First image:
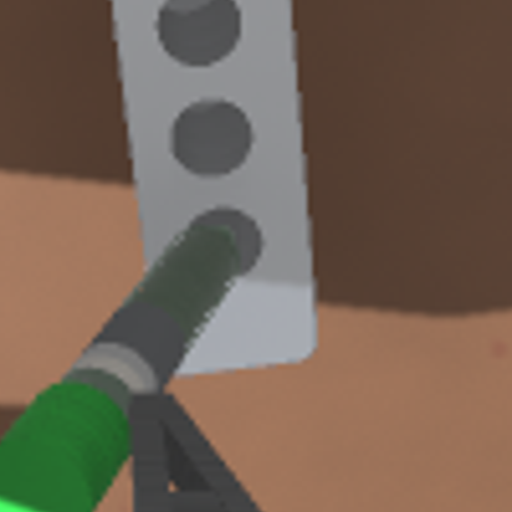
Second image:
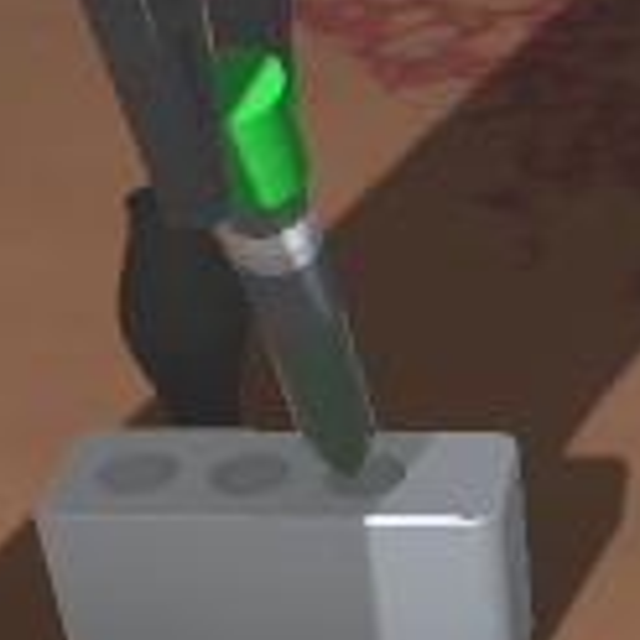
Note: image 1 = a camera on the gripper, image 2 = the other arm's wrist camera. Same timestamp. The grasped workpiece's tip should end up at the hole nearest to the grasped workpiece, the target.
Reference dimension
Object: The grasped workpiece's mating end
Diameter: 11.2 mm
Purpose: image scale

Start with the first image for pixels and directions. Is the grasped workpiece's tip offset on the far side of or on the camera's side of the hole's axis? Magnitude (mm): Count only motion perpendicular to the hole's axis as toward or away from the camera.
camera's side, 2.0 mm
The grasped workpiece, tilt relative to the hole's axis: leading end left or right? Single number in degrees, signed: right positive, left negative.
21
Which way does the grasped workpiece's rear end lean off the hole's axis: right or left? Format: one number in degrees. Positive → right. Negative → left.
-21
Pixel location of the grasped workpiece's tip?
(223, 233)
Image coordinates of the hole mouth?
(222, 244)
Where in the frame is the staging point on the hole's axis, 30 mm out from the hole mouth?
(242, 329)
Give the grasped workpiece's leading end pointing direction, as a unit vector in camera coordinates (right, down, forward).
[0.36, -0.40, 0.85]
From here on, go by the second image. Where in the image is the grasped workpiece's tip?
(351, 470)
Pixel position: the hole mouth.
(365, 475)
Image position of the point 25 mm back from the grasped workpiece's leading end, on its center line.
(316, 362)
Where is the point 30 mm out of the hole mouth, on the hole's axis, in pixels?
(340, 294)
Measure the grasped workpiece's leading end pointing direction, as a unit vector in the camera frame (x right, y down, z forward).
[0.03, 0.54, 0.84]
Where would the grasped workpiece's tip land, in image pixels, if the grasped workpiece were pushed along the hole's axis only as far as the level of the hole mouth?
(352, 474)
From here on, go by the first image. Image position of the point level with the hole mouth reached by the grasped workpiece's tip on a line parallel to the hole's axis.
(223, 232)
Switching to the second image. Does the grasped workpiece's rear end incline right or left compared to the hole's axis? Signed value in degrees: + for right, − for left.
-6
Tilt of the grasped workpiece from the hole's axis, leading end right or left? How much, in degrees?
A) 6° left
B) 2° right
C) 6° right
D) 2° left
C
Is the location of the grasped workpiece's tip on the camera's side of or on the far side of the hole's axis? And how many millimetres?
far side, 0.8 mm
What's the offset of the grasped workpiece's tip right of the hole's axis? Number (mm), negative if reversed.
-1.9
